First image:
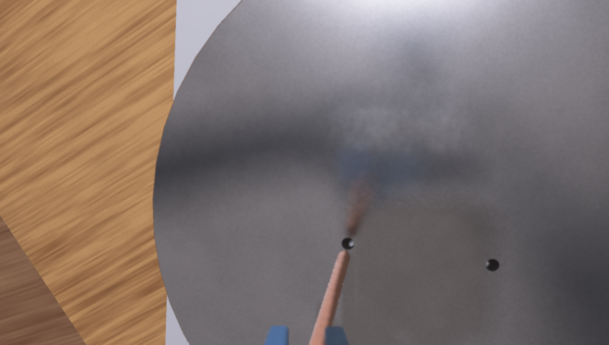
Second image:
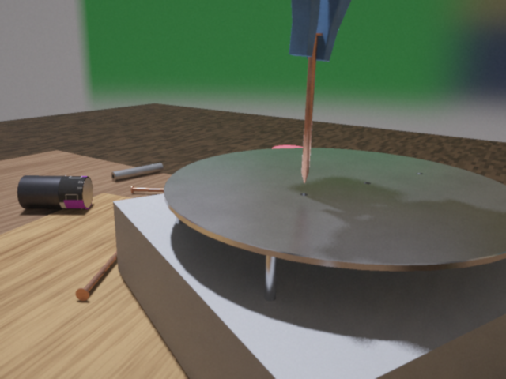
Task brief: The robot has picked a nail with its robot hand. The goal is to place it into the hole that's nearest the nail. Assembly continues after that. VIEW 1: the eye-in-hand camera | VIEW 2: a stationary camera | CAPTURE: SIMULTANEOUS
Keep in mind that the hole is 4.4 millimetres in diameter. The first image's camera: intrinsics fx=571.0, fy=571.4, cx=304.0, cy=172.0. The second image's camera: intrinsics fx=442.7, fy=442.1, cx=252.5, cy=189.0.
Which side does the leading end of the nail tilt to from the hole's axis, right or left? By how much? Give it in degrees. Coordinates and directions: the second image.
0°

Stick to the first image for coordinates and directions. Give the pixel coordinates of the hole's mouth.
(347, 243)

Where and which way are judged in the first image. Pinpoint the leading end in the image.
(345, 250)

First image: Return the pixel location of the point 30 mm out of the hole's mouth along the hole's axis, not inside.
(337, 278)

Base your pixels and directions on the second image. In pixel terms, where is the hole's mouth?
(303, 194)

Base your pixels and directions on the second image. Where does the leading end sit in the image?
(304, 182)

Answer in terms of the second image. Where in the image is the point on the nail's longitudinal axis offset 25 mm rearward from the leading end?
(307, 137)

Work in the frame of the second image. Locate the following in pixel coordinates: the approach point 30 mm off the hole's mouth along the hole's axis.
(307, 140)

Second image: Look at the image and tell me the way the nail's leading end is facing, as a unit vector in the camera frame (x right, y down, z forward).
[-0.02, 0.95, 0.30]

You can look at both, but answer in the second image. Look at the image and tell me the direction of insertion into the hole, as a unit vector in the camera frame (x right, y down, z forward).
[-0.02, 0.95, 0.30]

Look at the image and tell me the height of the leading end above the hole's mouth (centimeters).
0.67

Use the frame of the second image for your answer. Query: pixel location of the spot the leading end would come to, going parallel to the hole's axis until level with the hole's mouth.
(303, 194)

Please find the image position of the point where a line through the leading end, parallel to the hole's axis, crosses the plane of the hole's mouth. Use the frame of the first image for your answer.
(347, 243)
